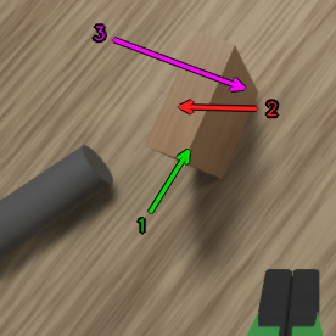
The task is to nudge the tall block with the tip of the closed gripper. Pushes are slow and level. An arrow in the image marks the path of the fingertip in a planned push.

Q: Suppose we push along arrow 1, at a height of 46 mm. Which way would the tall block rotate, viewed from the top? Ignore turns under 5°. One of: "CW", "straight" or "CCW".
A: straight
